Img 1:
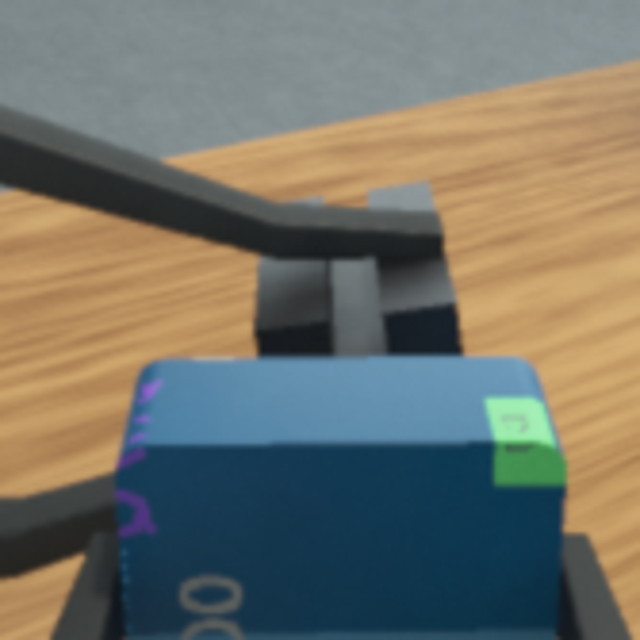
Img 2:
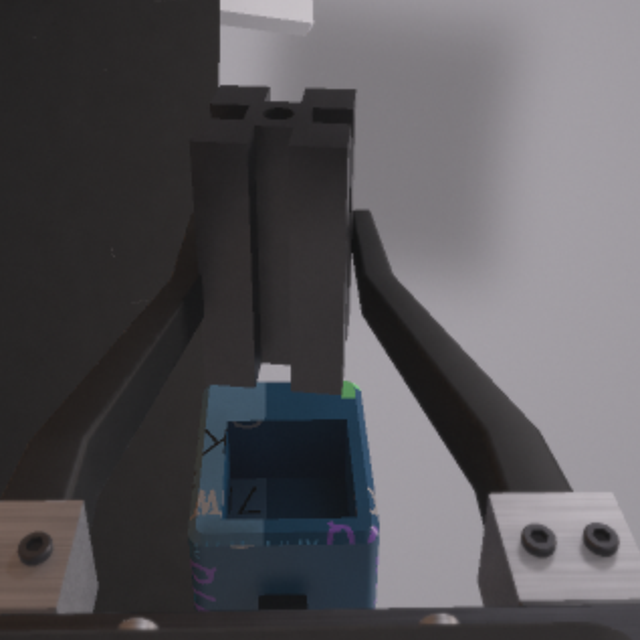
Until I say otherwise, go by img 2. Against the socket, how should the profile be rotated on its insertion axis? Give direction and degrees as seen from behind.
Anticlockwise 8°
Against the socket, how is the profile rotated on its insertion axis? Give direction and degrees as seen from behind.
Clockwise 8°
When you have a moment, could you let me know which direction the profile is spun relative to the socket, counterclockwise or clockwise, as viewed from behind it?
Clockwise
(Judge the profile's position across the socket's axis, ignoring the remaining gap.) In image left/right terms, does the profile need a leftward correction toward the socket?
No
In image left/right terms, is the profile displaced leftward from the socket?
Yes
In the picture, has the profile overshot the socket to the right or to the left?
It has overshot to the left.
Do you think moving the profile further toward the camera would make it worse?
No
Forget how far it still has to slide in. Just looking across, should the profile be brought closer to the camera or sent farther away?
closer
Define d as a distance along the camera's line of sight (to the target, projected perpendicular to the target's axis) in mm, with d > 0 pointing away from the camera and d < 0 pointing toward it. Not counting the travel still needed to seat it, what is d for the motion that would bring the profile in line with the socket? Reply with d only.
-11
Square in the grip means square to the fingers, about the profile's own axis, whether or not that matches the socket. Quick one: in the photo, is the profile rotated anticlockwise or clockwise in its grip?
It's rotated clockwise in its grip.
